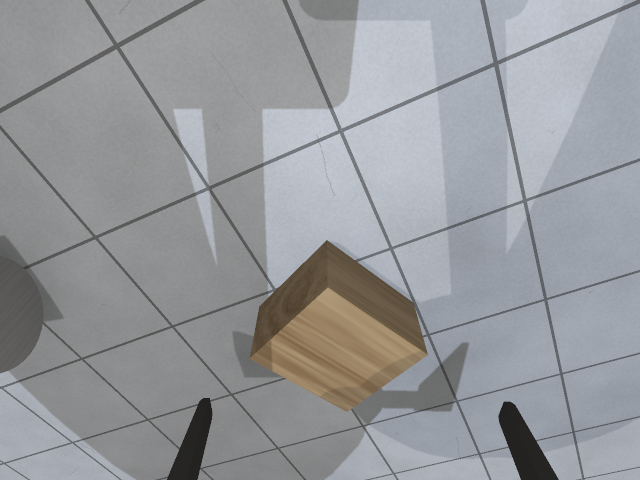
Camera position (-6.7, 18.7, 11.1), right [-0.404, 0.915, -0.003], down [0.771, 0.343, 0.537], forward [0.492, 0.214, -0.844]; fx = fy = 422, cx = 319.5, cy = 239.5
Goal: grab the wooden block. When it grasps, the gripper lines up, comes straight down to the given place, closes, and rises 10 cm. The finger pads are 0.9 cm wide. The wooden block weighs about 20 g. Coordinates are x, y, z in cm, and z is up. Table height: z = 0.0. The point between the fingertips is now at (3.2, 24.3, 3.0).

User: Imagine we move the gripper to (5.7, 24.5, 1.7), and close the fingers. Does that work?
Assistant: No.
